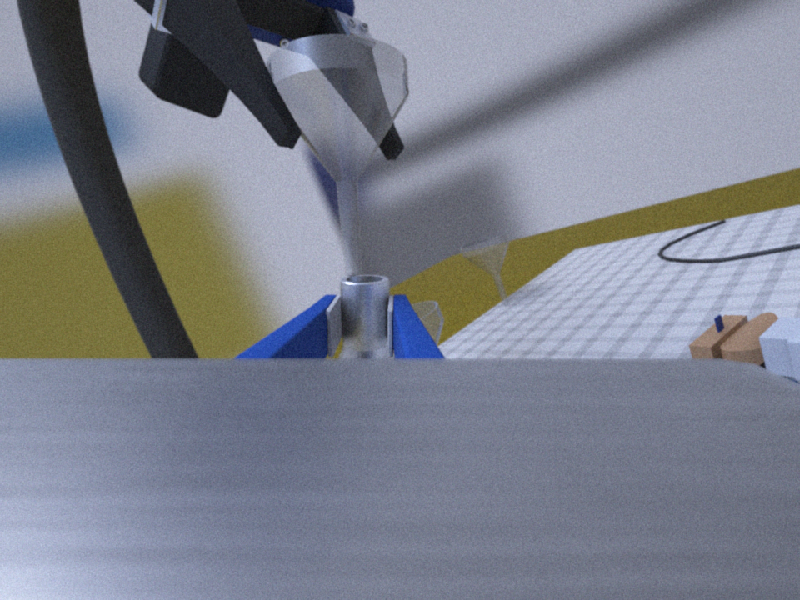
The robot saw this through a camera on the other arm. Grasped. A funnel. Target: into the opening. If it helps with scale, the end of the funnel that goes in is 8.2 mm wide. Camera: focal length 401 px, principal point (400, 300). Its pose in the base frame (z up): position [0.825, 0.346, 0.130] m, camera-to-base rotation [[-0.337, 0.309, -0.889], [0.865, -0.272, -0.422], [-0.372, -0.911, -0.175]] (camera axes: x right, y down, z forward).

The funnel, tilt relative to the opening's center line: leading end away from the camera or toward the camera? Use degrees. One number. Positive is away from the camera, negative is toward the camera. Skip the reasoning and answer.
-6

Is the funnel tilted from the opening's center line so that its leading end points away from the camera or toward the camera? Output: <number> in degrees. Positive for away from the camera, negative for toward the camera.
-6

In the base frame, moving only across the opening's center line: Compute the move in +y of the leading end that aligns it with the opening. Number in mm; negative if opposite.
5

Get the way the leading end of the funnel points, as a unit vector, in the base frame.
[0.17, -0.28, -0.95]

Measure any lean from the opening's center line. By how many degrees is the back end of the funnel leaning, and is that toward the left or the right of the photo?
3°, toward the left.

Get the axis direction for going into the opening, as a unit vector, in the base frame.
[0.09, -0.36, -0.93]

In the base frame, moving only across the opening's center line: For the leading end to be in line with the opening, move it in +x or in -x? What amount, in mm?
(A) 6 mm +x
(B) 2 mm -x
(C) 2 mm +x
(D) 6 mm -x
C

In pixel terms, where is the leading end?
(353, 275)

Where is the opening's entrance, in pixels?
(364, 278)

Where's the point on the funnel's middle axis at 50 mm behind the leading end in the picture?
(344, 148)

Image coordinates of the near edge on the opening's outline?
(365, 282)

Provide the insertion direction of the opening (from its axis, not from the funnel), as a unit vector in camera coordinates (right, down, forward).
[0.00, 0.97, 0.23]

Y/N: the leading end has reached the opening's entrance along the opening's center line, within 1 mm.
Yes

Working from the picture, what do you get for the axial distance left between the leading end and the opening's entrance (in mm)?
1 mm

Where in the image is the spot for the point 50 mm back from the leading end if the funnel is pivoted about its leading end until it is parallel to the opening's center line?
(350, 145)

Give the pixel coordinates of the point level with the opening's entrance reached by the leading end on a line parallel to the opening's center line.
(354, 277)
